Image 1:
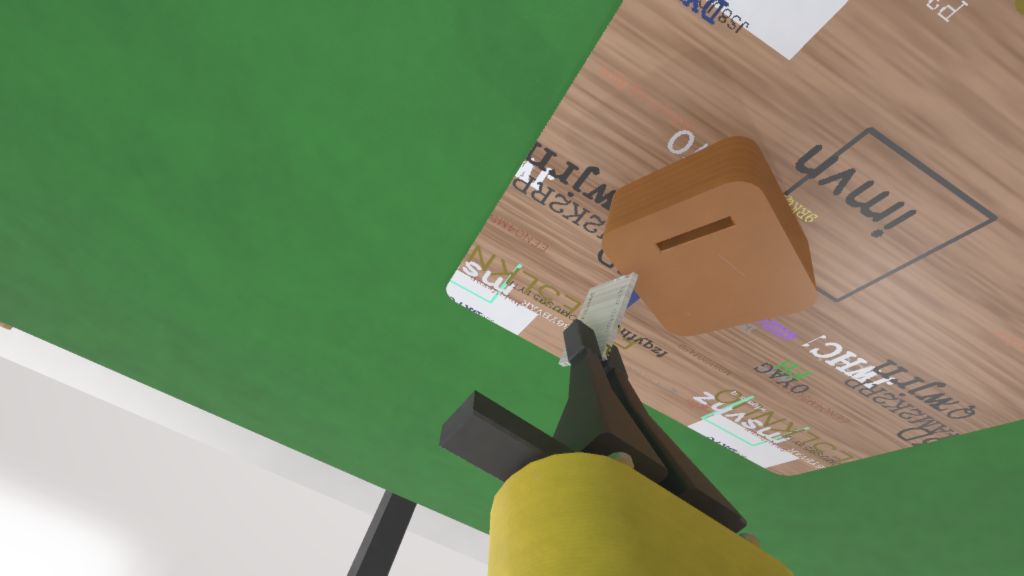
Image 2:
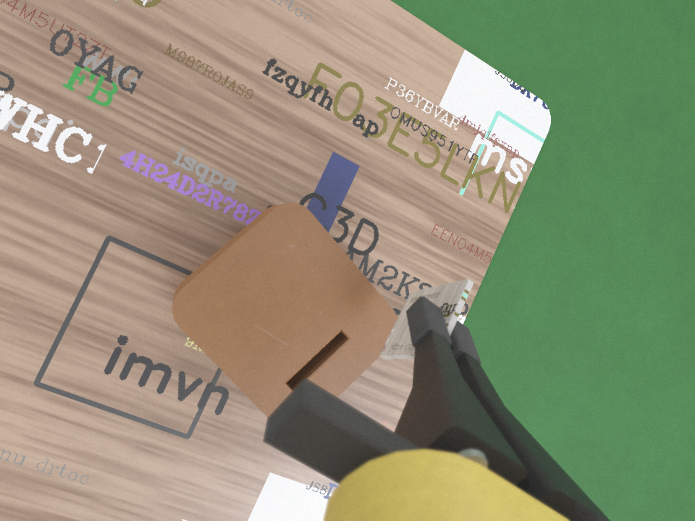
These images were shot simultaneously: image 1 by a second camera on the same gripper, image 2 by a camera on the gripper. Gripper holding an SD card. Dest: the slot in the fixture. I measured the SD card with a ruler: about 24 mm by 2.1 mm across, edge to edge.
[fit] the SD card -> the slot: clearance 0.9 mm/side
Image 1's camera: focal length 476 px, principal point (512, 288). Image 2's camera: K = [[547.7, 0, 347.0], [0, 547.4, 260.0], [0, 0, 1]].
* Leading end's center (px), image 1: (612, 281)
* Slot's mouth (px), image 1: (693, 235)
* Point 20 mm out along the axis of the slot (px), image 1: (691, 277)
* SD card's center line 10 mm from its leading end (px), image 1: (603, 305)
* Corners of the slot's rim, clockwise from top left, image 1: (655, 244), (729, 217), (734, 226), (661, 252)
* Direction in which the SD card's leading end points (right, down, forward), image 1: [0.41, -0.81, 0.42]
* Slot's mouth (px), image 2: (317, 361)
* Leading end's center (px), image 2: (397, 324)
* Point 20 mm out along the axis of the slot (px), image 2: (332, 376)
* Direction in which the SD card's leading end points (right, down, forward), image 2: [-0.41, 0.17, 0.90]
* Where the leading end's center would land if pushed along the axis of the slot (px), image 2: (381, 317)
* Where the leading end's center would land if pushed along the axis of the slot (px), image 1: (618, 252)
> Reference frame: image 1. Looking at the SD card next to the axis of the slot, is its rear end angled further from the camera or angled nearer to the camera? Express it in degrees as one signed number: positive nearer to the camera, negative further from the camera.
-12
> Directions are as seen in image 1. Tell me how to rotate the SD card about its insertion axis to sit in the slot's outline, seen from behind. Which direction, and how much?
Clockwise, 14 degrees
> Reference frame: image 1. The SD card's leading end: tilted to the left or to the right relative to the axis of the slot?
Right
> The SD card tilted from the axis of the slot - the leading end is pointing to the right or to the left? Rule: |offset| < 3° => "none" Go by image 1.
Right
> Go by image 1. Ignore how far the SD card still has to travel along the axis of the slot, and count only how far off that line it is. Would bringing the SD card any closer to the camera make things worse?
No
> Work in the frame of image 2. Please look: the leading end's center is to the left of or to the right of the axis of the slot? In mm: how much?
Right, 23 mm
